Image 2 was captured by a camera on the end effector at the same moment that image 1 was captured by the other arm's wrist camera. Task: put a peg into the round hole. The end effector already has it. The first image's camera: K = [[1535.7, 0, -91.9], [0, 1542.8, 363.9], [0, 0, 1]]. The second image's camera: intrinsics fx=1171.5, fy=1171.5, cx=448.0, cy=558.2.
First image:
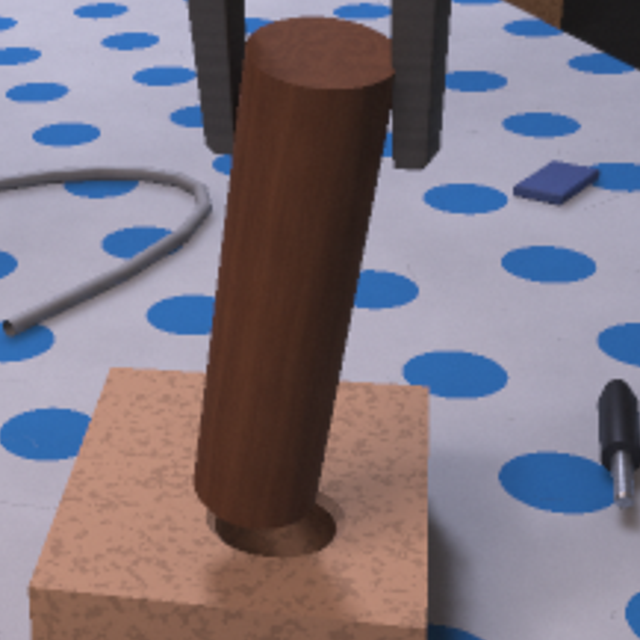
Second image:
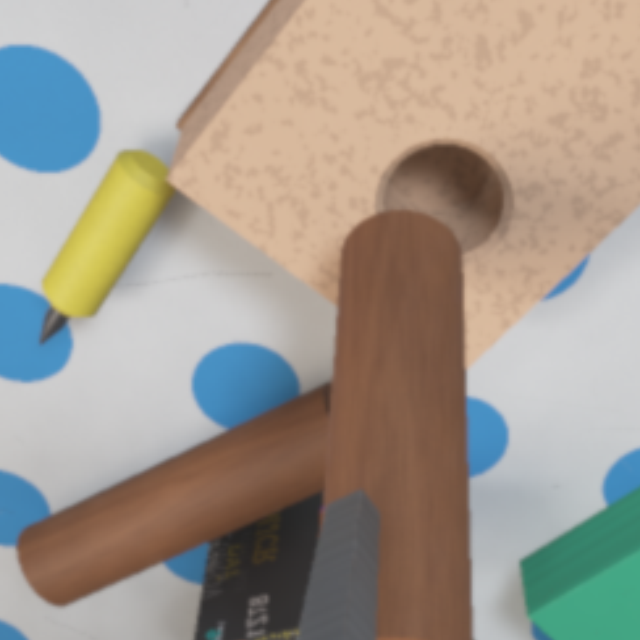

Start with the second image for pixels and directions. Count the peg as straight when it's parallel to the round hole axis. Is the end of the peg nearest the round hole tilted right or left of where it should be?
right
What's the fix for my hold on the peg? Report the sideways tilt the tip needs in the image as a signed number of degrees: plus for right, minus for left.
-3°
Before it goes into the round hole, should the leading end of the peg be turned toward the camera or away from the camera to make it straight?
away
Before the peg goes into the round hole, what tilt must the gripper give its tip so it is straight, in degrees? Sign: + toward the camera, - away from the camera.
-12°
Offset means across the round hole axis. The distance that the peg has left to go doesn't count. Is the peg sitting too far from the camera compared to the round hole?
Yes
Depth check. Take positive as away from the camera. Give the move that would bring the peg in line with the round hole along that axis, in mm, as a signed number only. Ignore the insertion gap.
-3.8
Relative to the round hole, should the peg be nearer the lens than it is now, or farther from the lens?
Nearer
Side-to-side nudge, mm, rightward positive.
8.3 mm
